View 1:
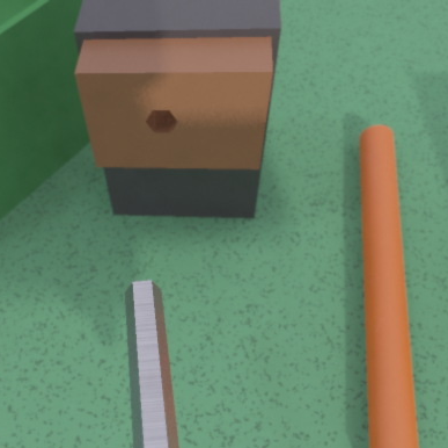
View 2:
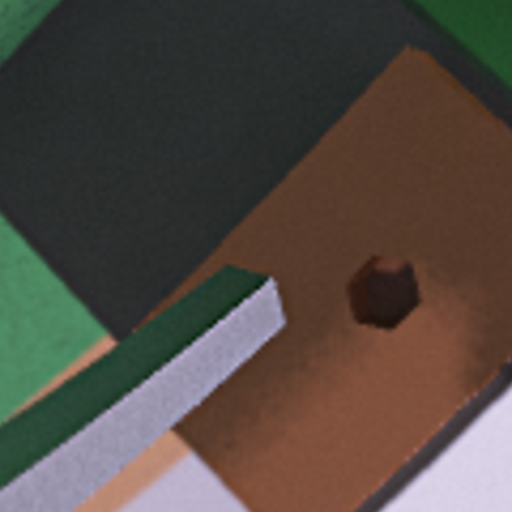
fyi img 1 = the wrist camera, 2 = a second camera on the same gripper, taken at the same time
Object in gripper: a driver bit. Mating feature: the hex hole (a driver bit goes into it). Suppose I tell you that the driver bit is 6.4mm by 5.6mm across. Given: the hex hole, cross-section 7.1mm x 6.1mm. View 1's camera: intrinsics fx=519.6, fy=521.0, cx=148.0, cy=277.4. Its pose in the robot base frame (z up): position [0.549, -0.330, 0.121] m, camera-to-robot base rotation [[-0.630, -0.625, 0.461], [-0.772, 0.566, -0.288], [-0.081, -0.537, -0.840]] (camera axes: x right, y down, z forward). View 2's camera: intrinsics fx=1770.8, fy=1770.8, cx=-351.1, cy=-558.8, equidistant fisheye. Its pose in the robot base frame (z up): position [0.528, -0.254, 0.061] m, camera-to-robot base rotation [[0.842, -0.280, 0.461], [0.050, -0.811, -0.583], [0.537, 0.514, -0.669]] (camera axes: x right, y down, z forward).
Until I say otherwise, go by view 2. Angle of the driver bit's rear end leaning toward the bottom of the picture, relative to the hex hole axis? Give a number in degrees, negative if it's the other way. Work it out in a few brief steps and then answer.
Leading end at (241, 308)
30 mm back along its center line: (49, 460)
If it were straight, that would be at (76, 343)
The difference has a component of 117.4 px toward the bottom of the picture
At about 19.32 px/mm, that's 117.4 / 19.32 = 6.1 mm
Its rear end leans asin(6.1 / 30) = 12° that way, so its leading end points toward the top of the picture
Answer: 12
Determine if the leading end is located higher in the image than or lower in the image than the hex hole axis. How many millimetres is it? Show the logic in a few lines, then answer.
Leading end at (241, 308), hex hole at (383, 292)
Gap along the axis ≈ 40.6 mm
Pushed straight in, it lands at (368, 277)
Its miss has a component of 16.7 px toward the top of the picture
Scale that way ≈ 11.4 px/mm
Offset = 16.7 / 11.4 = 1.5 mm
Answer: 1.5 mm higher
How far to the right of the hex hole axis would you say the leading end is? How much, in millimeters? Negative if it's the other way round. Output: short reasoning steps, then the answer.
Leading end at (241, 308), hex hole at (383, 292)
Gap along the axis ≈ 40.6 mm
Pushed straight in, it lands at (368, 277)
Its miss has a component of 14.0 px to the left
Scale that way ≈ 11.41 px/mm
Offset = 14.0 / 11.41 = 1.2 mm
Answer: -1.2
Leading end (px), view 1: (142, 289)
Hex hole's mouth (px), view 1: (161, 121)
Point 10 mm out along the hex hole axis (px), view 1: (157, 155)
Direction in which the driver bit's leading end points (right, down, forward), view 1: [-0.07, -0.77, 0.63]
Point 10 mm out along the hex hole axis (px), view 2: (359, 300)
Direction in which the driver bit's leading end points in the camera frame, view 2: [0.60, 0.17, 0.78]
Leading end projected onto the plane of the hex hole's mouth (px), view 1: (162, 128)
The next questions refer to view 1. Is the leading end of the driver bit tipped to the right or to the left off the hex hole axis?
Left
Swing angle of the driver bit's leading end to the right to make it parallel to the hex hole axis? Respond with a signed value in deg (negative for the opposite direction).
9
